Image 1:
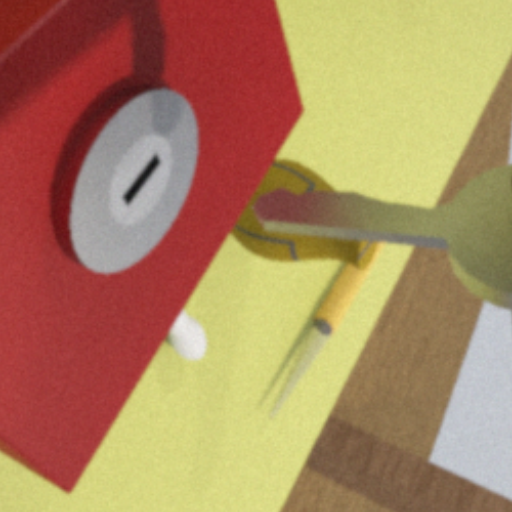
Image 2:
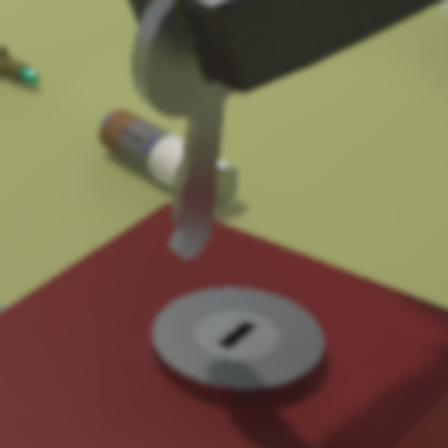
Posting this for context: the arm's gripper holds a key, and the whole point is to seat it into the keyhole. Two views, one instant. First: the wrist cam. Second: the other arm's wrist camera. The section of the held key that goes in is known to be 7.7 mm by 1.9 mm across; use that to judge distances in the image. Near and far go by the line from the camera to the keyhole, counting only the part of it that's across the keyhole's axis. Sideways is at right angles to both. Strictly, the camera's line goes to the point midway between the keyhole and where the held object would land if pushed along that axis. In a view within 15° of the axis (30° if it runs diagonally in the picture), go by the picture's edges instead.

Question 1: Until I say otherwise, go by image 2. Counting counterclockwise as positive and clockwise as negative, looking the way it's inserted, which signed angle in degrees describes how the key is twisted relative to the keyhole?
-14°
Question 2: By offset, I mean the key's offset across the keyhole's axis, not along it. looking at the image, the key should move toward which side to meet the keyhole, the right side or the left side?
the right side
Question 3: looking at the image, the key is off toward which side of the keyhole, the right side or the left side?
the left side
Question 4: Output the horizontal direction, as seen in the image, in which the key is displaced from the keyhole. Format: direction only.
left
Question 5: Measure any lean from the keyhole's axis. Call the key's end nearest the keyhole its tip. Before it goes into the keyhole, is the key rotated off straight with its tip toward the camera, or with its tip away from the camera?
It's rotated with its tip away from the camera.
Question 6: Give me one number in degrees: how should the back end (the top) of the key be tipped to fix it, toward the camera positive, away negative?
-12°
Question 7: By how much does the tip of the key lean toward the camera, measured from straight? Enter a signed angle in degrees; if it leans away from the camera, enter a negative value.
-12°
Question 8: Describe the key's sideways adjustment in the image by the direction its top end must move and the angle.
Left, 3°
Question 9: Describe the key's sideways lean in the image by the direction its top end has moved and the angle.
Right, 3°
